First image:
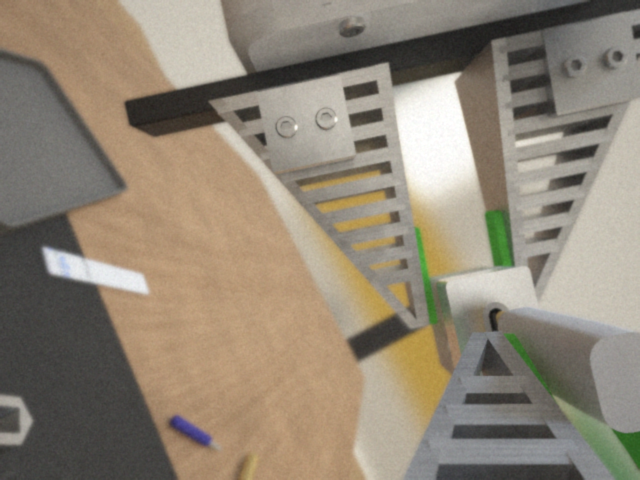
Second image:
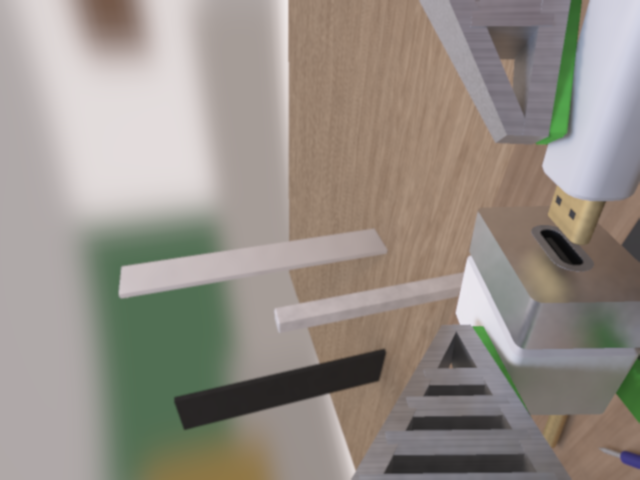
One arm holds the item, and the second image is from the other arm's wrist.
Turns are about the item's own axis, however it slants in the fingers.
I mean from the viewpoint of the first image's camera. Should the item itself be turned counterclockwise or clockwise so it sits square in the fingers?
clockwise
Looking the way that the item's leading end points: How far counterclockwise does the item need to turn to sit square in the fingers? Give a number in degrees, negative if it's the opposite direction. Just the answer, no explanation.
-11
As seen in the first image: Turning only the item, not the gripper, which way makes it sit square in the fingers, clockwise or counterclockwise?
clockwise
